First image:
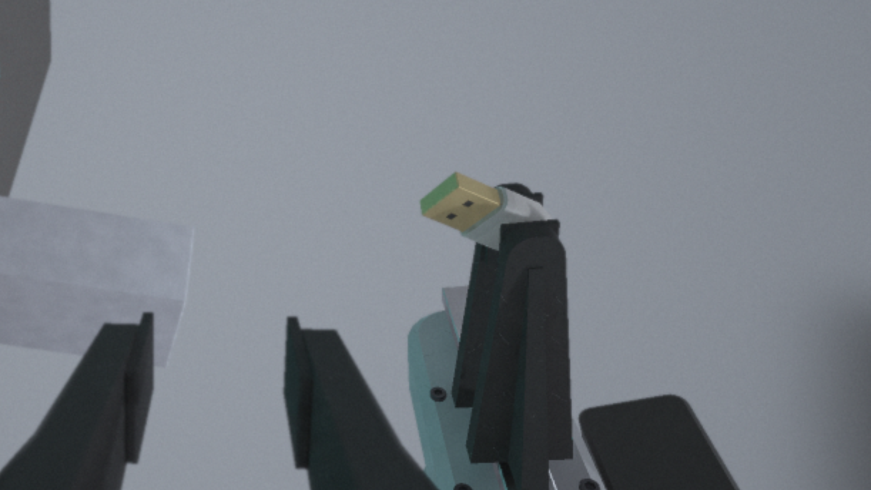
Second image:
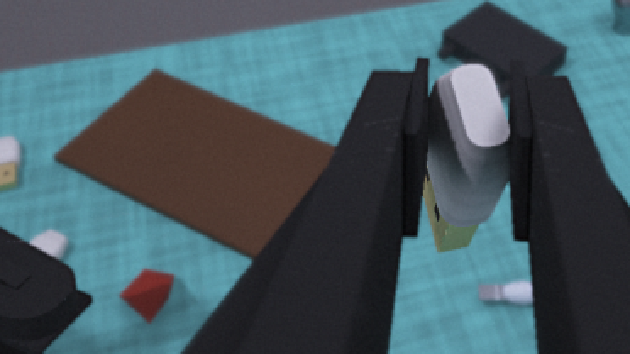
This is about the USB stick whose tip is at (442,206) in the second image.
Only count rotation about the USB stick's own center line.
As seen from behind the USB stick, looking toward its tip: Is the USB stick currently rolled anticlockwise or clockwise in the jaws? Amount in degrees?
17.0° anticlockwise
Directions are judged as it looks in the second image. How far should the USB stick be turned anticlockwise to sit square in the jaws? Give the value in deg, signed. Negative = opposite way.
-17.0
